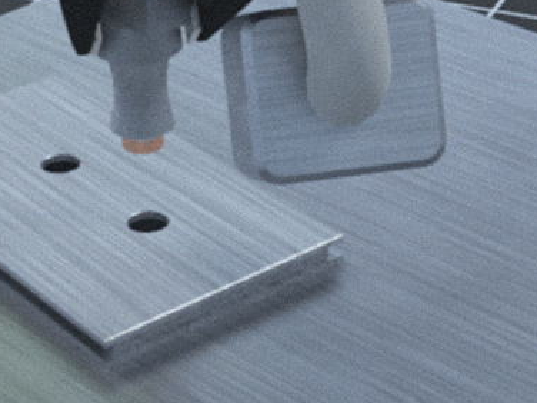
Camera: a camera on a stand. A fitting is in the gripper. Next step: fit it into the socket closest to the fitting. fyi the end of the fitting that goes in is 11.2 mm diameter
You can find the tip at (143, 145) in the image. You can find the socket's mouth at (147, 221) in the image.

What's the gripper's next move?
It's lined up and straight, so push it straight in.
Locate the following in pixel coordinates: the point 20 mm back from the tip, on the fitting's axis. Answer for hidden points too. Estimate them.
(139, 77)
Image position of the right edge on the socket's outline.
(168, 220)
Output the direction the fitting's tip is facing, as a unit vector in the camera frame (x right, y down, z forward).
[0.04, 0.86, 0.51]
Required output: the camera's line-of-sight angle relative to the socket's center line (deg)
59.3
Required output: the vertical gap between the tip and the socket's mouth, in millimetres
23.8
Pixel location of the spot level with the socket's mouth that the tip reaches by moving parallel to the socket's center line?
(147, 221)
